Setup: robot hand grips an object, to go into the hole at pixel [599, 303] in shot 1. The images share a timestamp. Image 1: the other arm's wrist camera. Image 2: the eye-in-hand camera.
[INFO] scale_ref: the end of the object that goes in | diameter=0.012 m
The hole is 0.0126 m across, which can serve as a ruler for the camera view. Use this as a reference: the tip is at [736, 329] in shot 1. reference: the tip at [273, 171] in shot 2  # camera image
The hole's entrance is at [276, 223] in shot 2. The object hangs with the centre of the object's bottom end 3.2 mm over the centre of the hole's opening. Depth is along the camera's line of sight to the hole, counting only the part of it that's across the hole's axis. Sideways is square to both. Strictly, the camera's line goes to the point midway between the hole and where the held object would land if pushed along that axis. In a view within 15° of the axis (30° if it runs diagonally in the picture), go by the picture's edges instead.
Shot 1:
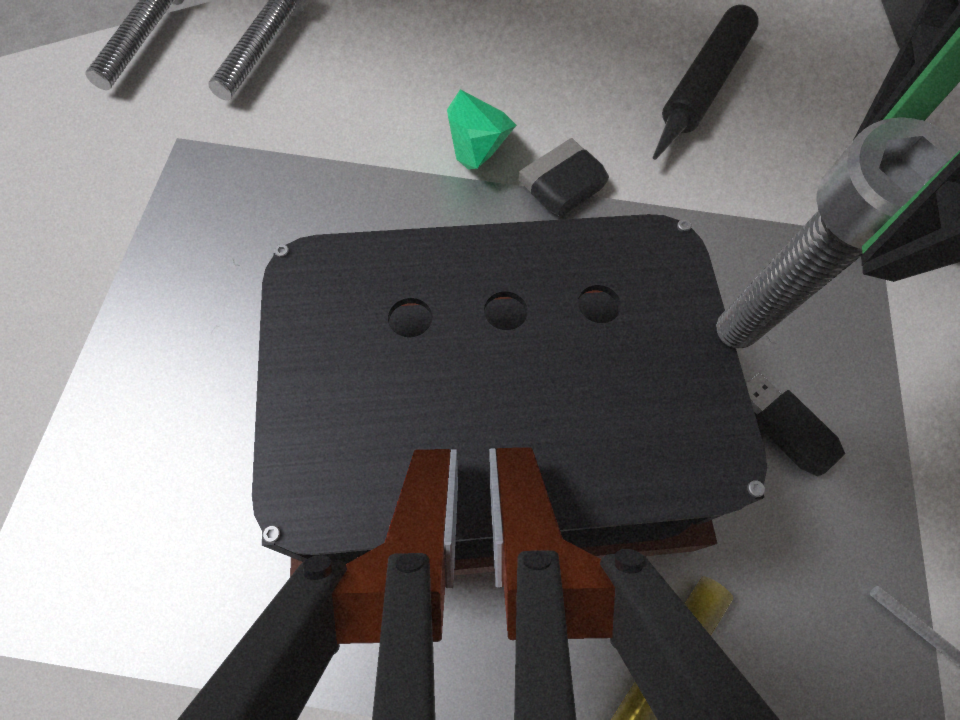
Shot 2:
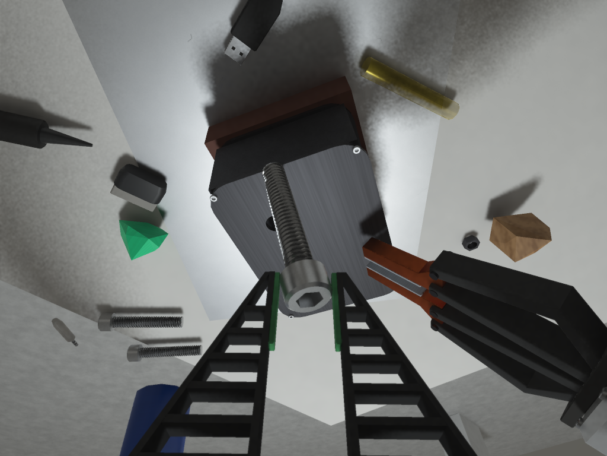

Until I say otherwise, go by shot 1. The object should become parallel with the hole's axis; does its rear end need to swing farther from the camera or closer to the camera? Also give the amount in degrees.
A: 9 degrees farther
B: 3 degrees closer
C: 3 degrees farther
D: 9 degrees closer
A
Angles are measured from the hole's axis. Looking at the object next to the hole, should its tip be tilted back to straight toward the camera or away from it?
Its tip should be tilted back toward the camera.
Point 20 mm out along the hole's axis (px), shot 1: [615, 267]
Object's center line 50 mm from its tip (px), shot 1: [820, 251]
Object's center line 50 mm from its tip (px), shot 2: [292, 239]
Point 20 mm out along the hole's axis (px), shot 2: [277, 246]
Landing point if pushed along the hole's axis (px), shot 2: [273, 167]
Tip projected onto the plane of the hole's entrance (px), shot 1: [732, 334]
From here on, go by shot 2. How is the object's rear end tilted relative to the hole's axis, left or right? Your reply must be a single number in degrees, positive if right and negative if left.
9
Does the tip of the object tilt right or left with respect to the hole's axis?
Left
